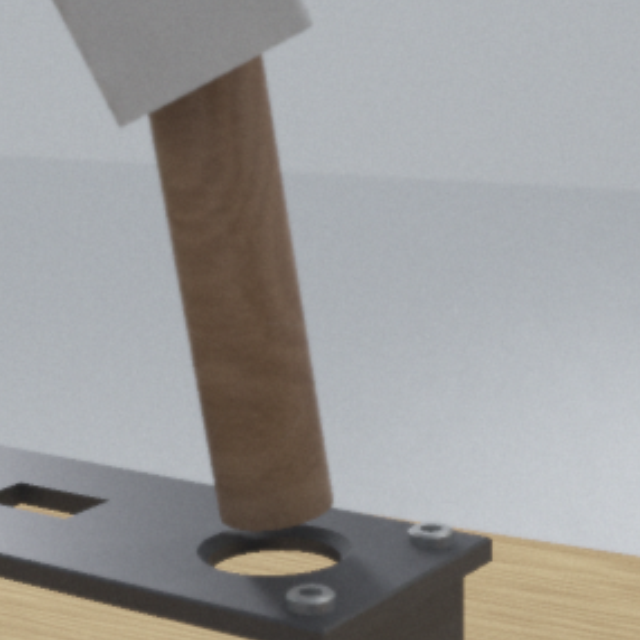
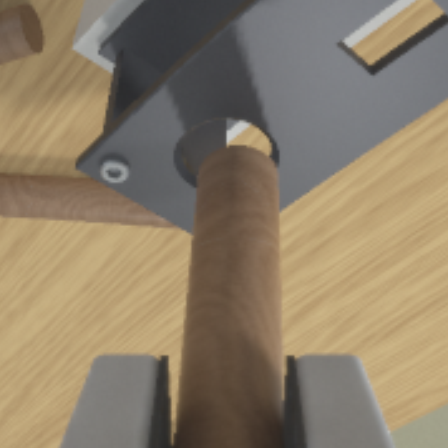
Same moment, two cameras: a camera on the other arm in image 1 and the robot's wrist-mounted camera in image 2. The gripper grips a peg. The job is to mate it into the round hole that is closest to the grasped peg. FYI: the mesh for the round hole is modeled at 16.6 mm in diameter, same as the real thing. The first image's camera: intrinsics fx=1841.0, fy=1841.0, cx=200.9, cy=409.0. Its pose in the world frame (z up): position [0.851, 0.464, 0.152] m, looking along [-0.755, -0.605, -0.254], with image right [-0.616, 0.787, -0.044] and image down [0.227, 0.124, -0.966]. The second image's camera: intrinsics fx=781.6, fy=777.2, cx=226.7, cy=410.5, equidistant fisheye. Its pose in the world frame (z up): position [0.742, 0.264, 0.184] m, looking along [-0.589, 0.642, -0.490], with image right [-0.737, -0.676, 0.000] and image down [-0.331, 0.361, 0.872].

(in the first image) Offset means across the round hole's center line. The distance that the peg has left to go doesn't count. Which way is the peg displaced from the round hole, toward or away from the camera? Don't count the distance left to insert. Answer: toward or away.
away
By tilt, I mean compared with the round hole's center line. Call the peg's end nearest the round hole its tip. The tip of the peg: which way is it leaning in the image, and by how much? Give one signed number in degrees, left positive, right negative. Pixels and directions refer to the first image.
-7°
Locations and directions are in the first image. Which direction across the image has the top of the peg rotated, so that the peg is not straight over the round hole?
Left
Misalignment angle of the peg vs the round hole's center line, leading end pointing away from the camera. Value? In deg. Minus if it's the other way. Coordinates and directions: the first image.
3
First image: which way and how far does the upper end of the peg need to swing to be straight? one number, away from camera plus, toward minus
+3°
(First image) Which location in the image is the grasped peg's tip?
[277, 508]
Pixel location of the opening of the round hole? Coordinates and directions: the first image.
[274, 548]
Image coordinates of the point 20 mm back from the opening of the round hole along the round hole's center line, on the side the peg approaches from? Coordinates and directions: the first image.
[268, 392]
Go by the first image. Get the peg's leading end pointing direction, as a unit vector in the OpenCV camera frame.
[0.17, 0.94, 0.29]
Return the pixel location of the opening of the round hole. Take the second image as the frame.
[226, 158]
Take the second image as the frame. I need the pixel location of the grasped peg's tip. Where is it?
[238, 177]
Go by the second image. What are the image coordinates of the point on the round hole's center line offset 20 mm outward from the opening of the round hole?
[226, 238]
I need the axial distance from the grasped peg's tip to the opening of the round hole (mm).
4.5 mm
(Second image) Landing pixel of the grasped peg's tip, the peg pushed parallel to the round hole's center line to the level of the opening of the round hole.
[238, 161]
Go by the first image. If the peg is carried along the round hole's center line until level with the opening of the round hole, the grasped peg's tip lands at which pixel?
[278, 542]
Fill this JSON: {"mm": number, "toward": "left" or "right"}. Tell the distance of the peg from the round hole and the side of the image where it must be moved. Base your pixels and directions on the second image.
{"mm": 2.1, "toward": "left"}
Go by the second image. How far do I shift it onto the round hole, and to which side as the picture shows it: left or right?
2.1 mm to the left
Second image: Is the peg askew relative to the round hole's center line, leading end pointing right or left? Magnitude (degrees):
Right, 2°
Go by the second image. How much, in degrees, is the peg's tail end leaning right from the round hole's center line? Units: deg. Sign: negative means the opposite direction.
-2
